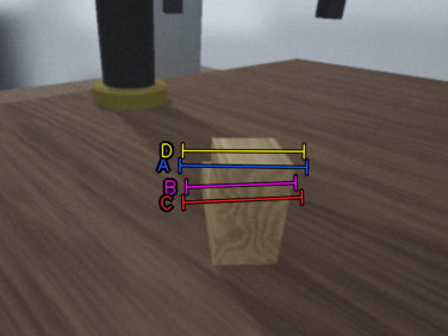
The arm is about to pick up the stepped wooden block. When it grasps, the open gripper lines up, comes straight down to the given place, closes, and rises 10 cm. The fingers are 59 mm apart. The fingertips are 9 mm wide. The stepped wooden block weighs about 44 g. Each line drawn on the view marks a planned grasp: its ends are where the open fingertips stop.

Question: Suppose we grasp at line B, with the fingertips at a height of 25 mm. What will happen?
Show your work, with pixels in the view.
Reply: Open fingertips: (186, 187) and (295, 182)
Way in: clear.
The fingers overlap it by 26 mm from their tips.
Width at the pads: 30 mm
Once gripped, the pads press on it head-on.
Weight: about 44 g
Center of mass: (238, 197), 3 mm horizontally from the middle of where it's gripped
The pads can hold that.
Answer: It's held firmly, and lifts cleanly.
